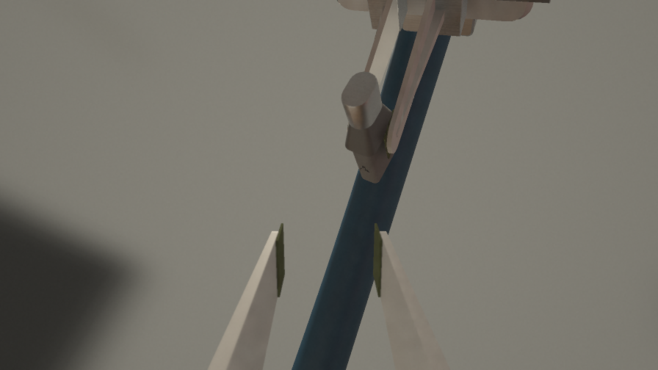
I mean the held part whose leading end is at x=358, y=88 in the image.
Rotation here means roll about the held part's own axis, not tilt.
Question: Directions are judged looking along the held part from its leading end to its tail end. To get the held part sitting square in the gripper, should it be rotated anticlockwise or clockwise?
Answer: anticlockwise

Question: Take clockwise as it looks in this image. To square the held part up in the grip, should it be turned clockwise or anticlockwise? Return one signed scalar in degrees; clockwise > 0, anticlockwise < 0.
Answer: -11

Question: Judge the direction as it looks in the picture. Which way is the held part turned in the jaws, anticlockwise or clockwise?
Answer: clockwise

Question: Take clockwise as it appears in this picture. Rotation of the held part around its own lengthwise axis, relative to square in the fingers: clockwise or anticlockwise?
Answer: clockwise
